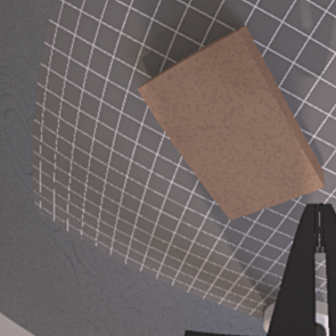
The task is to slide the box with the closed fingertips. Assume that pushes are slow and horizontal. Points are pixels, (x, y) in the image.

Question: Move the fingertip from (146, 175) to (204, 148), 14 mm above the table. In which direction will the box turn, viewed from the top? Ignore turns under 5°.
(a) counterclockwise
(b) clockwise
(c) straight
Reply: c
